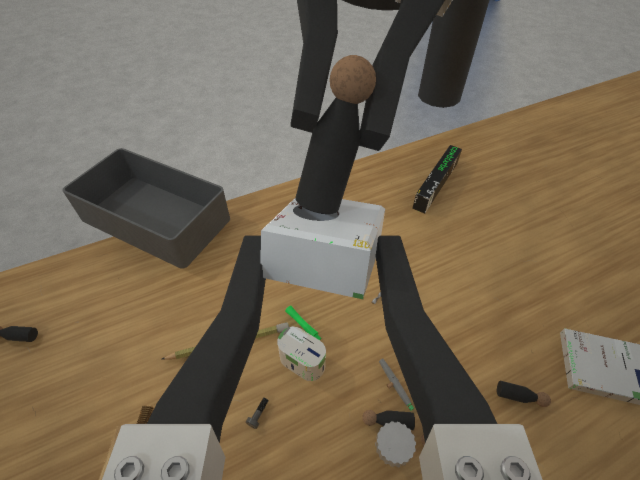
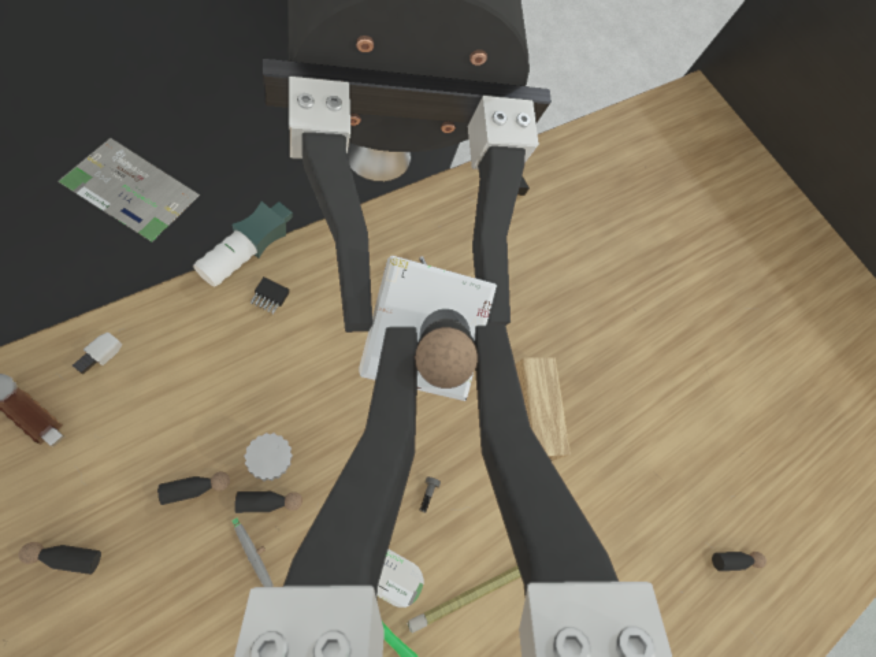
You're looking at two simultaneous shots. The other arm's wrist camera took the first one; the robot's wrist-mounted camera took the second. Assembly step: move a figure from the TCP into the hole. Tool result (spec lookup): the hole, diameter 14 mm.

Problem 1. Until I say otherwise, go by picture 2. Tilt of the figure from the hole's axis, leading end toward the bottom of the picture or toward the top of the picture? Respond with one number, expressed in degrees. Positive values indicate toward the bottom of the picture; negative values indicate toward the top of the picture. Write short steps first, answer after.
Leading end at x=446, y=343
30 mm back along its center line: x=446, y=355
If it were straight, that would be at x=471, y=356
The difference has a component of 2.2 px toward the top of the picture
At about 4.66 px/mm, that's 2.2 / 4.66 = 0.5 mm
Its rear end leans asin(0.5 / 30) = 1° that way, so its leading end points toward the bottom of the picture
So: 1

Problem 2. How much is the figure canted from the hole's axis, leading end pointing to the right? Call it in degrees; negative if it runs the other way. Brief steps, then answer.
Leading end at x=446, y=343
30 mm back along its center line: x=446, y=355
If it were straight, that would be at x=471, y=356
The difference has a component of 25.1 px to the left
At about 4.59 px/mm, that's 25.1 / 4.59 = 5.5 mm
Its rear end leans asin(5.5 / 30) = 11° that way, so its leading end points to the right
So: 11

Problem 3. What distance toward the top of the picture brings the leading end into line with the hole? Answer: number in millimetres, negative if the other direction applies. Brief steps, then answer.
Leading end at x=446, y=343, hole at x=445, y=334
Gap along the axis ≈ 1.3 mm
Pushed straight in, it lands at x=445, y=343
Its miss has a component of 8.9 px toward the bottom of the picture
Scale that way ≈ 3.7 px/mm
Offset = 8.9 / 3.7 = 2.4 mm
So: 2.4
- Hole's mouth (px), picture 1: x=316, y=211
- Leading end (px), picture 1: x=316, y=204
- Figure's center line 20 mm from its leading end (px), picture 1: x=335, y=141
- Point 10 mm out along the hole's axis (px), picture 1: x=319, y=179
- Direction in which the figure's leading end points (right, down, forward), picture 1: [-0.27, 0.87, 0.42]
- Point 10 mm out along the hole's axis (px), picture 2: x=452, y=337
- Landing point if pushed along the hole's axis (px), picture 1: x=316, y=208
